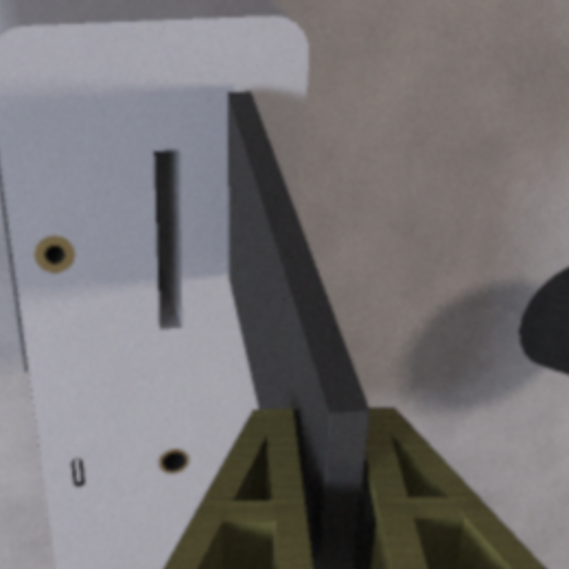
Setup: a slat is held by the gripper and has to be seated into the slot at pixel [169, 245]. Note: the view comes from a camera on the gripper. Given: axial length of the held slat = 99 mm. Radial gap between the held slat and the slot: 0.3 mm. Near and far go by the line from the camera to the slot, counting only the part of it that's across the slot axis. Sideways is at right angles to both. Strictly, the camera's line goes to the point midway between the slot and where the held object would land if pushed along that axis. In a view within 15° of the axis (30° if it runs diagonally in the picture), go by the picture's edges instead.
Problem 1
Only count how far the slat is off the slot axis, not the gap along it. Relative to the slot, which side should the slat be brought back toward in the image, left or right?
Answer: Left
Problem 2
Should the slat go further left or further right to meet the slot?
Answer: left
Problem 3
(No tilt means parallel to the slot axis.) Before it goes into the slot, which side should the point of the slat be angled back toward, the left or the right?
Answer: It should be angled back toward the left.
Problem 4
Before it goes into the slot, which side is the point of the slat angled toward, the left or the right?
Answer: It's angled toward the right.
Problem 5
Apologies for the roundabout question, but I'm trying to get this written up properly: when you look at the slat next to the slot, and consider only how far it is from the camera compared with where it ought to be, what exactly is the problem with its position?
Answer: It's too close to the camera
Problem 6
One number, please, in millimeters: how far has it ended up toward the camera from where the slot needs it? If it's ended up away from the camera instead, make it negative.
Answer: +4.8 mm
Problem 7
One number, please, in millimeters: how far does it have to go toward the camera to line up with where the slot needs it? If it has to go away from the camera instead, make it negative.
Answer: -4.8 mm
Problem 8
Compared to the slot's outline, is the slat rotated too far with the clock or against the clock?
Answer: against
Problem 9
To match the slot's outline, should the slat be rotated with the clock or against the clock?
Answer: with
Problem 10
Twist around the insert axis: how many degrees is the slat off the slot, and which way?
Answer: 2°, counterclockwise
